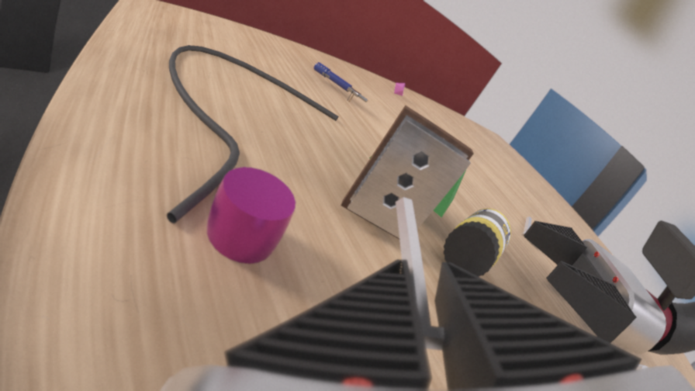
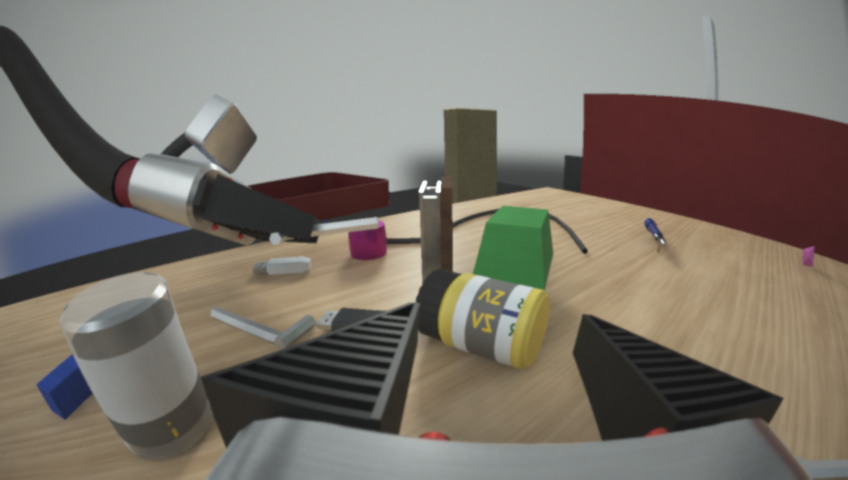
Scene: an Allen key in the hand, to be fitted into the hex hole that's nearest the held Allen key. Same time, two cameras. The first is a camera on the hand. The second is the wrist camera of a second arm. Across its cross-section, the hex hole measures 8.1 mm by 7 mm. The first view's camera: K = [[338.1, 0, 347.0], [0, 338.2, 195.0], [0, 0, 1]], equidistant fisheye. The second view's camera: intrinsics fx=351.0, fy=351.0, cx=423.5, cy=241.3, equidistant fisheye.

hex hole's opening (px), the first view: [405, 181]
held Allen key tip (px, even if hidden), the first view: [404, 203]
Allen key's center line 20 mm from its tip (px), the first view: [408, 238]
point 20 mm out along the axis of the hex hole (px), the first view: [404, 201]
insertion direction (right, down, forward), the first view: [0.17, -0.47, 0.87]
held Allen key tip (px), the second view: [378, 222]
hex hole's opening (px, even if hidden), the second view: [423, 227]
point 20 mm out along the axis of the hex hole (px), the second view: [390, 227]
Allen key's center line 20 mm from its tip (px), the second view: [346, 226]
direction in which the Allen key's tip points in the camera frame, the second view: [0.99, -0.12, 0.08]
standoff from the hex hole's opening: 27.8 mm
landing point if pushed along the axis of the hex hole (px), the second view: [423, 222]
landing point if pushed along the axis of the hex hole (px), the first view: [405, 175]

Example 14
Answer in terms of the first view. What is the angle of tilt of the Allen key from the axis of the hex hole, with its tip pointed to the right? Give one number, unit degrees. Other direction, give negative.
-7

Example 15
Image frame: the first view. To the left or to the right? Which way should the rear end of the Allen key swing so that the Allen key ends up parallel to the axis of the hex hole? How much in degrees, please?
7° left

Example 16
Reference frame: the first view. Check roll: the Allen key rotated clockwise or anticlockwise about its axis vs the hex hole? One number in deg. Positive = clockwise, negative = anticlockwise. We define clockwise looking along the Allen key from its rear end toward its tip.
-10

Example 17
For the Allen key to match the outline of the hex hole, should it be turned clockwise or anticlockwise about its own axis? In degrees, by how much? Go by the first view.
10° clockwise

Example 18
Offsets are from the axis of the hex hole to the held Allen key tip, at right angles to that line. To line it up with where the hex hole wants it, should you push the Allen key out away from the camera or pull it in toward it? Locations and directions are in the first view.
Push out

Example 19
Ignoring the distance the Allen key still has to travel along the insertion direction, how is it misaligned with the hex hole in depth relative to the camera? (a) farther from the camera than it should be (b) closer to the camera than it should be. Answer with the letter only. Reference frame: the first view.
b

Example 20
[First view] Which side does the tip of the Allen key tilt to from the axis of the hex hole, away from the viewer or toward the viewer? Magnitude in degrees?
8° toward

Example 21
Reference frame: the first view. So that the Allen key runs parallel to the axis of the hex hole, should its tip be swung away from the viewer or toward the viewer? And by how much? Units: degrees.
8° away

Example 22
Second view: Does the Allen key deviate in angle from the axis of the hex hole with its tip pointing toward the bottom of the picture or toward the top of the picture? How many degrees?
6° up

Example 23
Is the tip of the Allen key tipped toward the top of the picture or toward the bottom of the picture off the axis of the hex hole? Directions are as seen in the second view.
up
